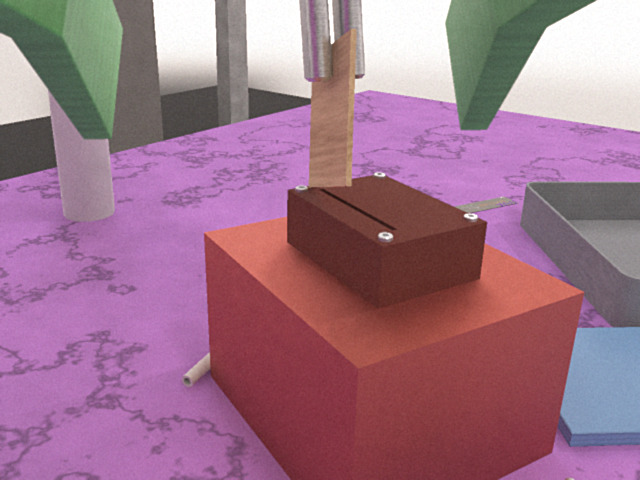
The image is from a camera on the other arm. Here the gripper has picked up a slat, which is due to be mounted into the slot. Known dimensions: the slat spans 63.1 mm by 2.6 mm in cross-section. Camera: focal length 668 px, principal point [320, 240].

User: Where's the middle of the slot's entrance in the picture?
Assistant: [354, 207]

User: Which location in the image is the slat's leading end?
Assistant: [327, 187]

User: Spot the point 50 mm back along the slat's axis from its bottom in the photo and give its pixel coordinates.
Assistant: [331, 80]

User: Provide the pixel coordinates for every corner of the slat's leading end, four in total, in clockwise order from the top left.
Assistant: [308, 187], [345, 186], [351, 186], [313, 187]

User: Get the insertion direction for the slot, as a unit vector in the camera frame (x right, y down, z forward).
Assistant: [-0.02, 0.92, 0.39]

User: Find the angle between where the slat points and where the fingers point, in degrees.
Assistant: 12°

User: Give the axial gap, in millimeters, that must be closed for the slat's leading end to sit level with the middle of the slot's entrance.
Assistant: 10.4 mm

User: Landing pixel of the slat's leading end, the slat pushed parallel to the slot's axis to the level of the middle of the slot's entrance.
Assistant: [327, 207]

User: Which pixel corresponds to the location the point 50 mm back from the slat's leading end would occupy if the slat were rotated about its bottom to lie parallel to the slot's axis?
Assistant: [331, 80]

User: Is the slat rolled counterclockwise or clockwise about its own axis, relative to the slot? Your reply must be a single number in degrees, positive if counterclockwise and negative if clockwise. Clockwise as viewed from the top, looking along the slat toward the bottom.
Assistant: -16

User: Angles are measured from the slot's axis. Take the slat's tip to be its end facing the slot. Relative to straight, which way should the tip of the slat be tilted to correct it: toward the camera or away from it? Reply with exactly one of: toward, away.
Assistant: away

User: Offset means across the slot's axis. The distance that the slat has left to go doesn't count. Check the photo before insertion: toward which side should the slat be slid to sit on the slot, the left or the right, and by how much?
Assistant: The right, 13.3 mm

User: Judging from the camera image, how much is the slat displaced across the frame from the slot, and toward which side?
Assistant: 13.3 mm toward the left

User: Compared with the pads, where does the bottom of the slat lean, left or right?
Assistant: left

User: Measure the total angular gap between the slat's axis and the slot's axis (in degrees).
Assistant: 20°
